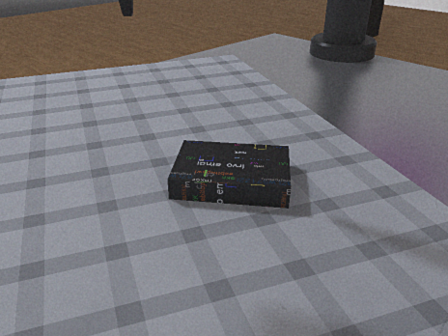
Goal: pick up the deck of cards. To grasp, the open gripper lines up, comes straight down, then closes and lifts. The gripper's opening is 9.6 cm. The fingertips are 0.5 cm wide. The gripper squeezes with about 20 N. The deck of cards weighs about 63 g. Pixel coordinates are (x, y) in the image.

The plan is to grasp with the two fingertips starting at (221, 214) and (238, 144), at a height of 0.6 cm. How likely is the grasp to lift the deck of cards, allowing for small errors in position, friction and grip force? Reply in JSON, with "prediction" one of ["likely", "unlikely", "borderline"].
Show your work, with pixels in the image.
Way in: clear.
The fingers overlap it by 1.0 cm from their tips.
Width at the pads: 5.7 cm
Once gripped, the pads press on it head-on.
Weight: about 63 g
Center of mass: (231, 171), 0.1 cm horizontally from the middle of where it's gripped
The pads can hold that.
Answer: {"prediction": "likely"}
